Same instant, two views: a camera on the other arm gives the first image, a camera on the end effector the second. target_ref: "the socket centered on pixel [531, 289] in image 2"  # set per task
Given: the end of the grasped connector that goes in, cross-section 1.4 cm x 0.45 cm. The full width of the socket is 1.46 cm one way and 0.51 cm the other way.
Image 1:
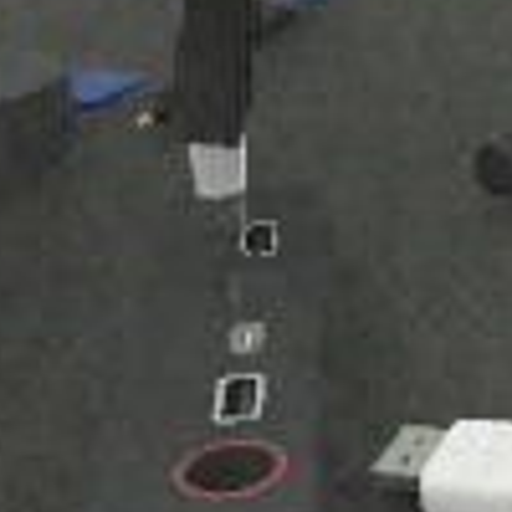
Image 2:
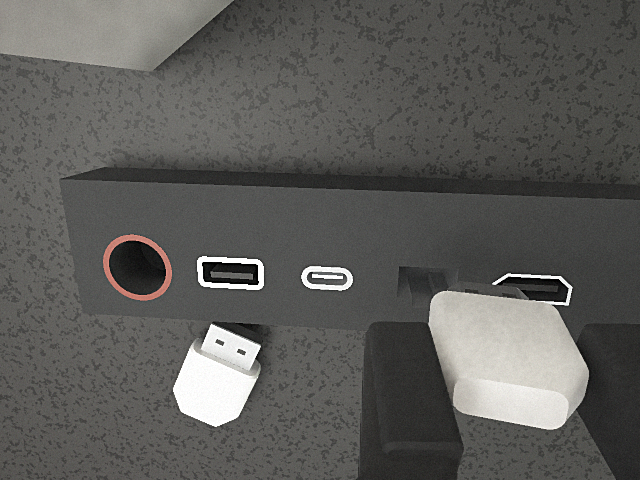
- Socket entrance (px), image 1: [259, 237]
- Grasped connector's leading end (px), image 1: [231, 213]
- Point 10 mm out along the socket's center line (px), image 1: [251, 187]
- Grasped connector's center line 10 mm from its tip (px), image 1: [222, 164]
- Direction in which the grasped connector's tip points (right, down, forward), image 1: [0.10, 0.83, 0.55]
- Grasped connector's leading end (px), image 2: [486, 294]
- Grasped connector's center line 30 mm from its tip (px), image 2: [508, 401]
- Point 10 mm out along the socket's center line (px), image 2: [551, 312]
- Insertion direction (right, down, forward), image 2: [0.09, -0.30, 0.95]
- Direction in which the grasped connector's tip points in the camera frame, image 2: [0.27, -0.28, 0.92]
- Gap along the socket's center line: 10.2 mm
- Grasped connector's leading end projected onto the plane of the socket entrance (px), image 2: [473, 272]
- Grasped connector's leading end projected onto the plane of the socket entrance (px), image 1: [239, 265]
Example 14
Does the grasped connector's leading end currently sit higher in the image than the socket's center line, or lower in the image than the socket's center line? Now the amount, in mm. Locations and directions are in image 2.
Higher, 3.2 mm
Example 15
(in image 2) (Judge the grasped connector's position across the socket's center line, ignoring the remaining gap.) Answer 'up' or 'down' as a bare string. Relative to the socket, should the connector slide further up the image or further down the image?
down
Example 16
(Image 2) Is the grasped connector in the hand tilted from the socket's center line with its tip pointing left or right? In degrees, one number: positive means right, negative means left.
10
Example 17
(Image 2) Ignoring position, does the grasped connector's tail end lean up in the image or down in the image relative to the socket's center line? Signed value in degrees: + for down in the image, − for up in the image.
-1
